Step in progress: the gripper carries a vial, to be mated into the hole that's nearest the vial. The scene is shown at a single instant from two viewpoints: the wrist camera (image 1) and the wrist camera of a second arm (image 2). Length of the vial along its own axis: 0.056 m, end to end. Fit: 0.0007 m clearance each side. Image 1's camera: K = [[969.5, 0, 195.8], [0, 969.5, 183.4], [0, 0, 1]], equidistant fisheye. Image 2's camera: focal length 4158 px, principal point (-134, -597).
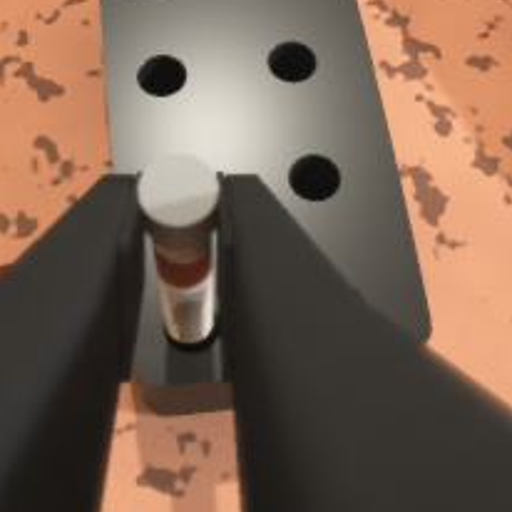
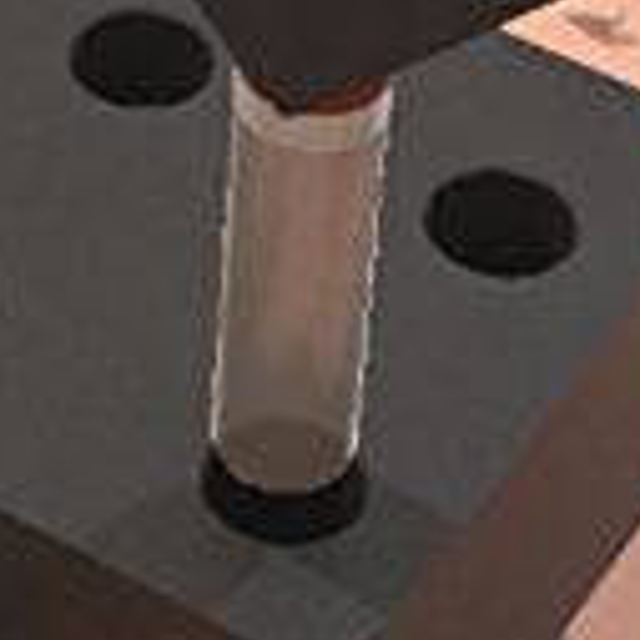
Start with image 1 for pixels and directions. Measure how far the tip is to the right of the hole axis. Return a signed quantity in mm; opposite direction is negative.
-0.4
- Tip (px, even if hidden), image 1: (189, 321)
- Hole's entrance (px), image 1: (191, 327)
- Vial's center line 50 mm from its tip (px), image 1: (179, 208)
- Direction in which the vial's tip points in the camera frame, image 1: [0.02, 0.44, 0.90]
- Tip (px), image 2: (283, 443)
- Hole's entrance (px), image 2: (283, 479)
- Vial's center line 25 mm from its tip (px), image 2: (308, 132)
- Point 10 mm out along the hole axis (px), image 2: (292, 361)
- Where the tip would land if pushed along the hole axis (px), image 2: (280, 483)
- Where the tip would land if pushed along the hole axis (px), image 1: (189, 327)
